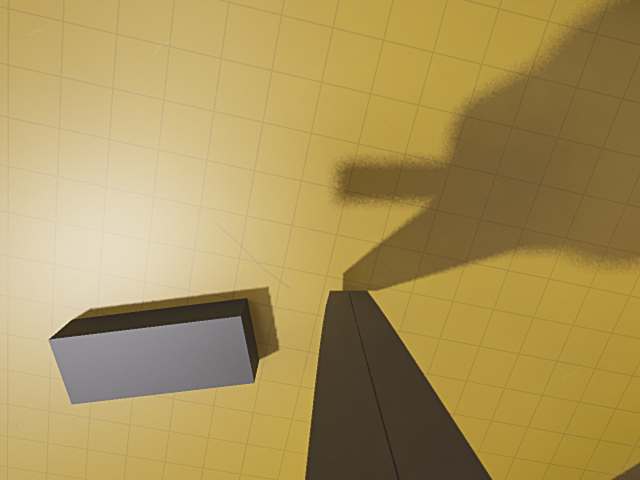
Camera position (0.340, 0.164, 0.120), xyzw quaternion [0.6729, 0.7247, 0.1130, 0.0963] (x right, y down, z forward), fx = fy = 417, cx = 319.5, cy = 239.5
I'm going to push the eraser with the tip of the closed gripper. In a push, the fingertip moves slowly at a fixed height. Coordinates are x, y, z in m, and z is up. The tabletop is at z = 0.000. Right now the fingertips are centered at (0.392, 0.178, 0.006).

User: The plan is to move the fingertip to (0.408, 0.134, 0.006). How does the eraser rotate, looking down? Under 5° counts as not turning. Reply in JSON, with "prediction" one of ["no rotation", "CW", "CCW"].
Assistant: {"prediction": "no rotation"}
